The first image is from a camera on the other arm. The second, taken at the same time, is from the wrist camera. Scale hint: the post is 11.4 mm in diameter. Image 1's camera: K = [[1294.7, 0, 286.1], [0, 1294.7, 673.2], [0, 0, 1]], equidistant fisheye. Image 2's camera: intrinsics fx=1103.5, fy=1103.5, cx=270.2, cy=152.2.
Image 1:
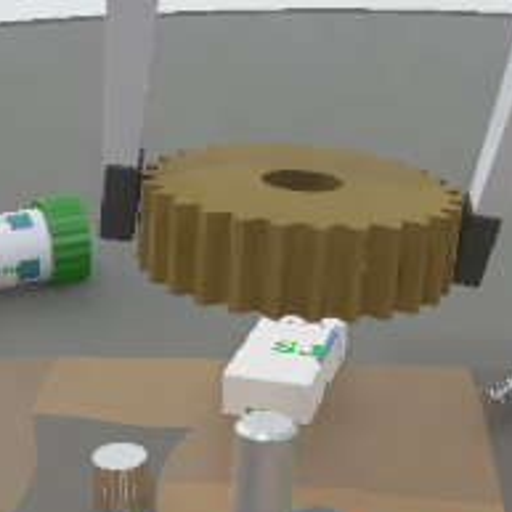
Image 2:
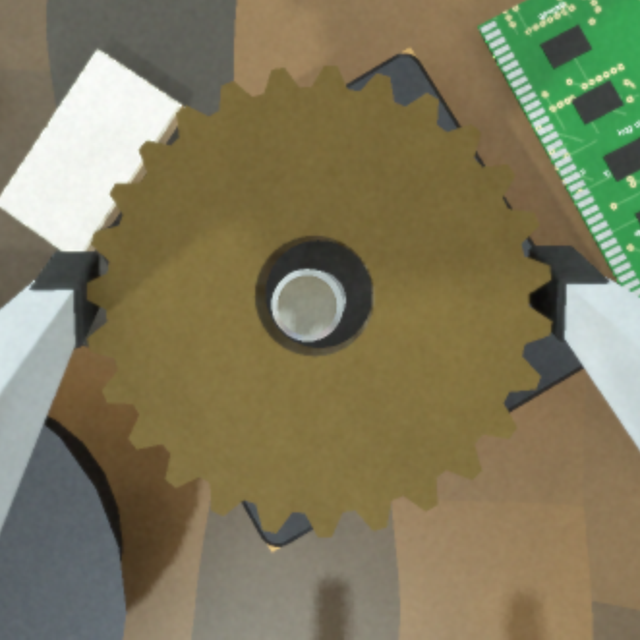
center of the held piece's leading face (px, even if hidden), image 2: [318, 293]
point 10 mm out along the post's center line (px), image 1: [270, 372]
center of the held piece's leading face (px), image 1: [295, 265]
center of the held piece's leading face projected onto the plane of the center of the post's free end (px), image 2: [325, 291]
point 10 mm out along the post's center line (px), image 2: [304, 306]
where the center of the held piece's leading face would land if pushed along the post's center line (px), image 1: [281, 417]
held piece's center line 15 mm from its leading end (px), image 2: [314, 295]
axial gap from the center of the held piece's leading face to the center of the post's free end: 29.8 mm
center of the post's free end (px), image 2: [307, 305]
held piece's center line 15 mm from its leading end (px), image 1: [302, 183]
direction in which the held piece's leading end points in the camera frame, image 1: [-0.08, 0.80, 0.60]
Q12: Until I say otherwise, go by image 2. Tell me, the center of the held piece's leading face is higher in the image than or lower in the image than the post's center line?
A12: higher
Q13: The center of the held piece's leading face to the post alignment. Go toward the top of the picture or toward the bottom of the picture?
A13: down
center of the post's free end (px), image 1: [266, 422]
